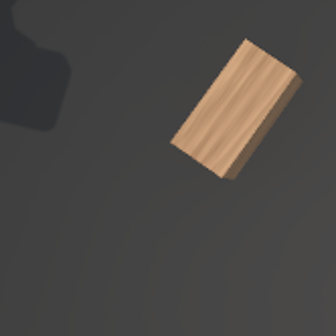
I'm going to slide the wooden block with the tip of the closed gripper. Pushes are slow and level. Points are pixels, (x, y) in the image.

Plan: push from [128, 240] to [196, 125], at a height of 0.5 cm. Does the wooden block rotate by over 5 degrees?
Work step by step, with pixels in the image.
In the image, it goes mostly up.
The center of mass is at [239, 110].
The push's line passes left of the center of mass.
Pushing up, left of the center of mass, turns it clockwise.
Answer: Yes.
